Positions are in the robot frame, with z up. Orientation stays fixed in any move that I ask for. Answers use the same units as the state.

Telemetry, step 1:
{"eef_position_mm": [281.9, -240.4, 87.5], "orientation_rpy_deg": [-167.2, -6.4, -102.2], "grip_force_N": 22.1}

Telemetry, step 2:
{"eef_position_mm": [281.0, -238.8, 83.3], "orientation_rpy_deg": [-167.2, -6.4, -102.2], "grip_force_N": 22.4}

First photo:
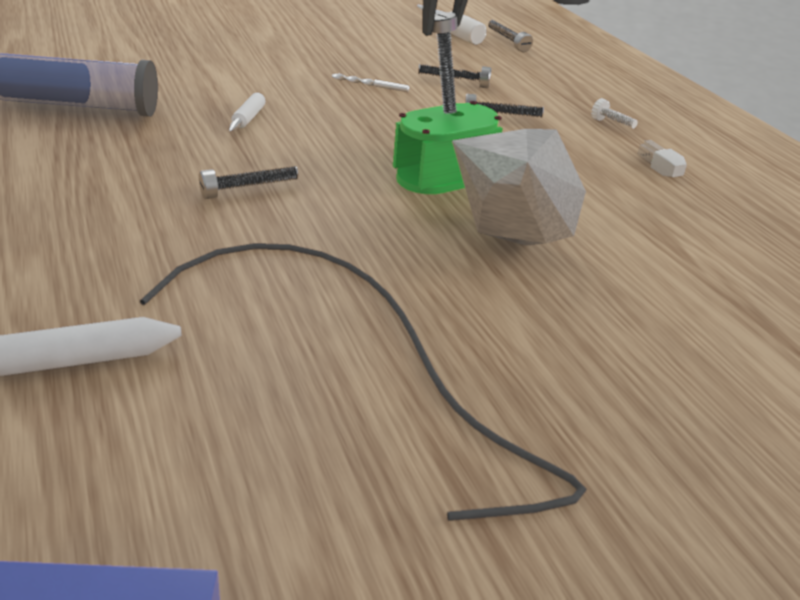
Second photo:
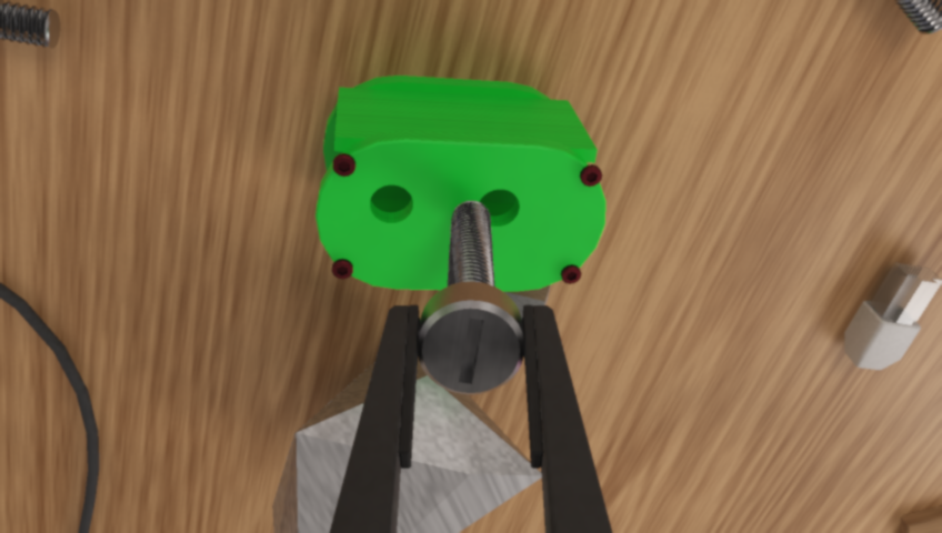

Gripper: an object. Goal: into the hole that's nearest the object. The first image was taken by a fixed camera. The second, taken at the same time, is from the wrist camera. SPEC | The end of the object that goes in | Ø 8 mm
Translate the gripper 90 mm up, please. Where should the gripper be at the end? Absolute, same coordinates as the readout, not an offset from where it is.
[281.0, -238.8, 173.3]
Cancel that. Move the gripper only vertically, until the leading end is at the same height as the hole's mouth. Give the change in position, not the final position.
[0.0, 0.0, -2.4]
